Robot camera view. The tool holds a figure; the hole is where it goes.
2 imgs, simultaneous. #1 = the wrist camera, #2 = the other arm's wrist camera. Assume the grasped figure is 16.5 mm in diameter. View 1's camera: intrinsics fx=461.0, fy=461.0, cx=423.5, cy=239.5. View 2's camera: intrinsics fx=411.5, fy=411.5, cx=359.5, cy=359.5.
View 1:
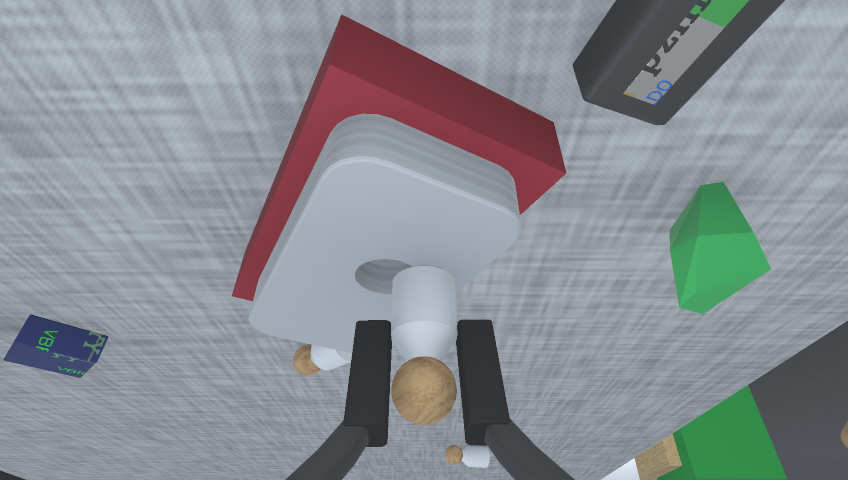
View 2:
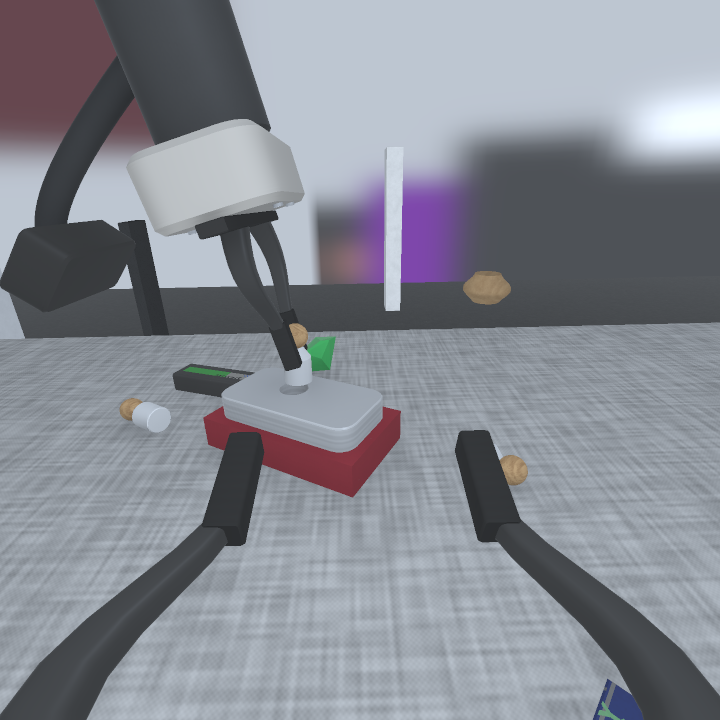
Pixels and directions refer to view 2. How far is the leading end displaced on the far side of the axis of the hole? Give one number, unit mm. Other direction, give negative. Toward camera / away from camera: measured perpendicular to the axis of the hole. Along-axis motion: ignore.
9.2
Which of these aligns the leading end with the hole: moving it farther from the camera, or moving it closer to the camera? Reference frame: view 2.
closer
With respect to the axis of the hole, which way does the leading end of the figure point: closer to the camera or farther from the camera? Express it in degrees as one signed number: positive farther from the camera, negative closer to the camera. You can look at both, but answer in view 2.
-1
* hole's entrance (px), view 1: [387, 277]
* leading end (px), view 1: [423, 281]
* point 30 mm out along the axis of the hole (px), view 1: [379, 391]
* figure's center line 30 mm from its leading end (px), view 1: [424, 395]
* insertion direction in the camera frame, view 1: [0.01, -0.80, 0.60]
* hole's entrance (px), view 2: [294, 388]
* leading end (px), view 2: [298, 380]
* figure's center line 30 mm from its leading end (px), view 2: [295, 334]
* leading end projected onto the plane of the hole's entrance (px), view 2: [298, 381]
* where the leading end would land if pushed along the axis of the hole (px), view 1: [423, 281]
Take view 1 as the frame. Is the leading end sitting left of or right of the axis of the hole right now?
right
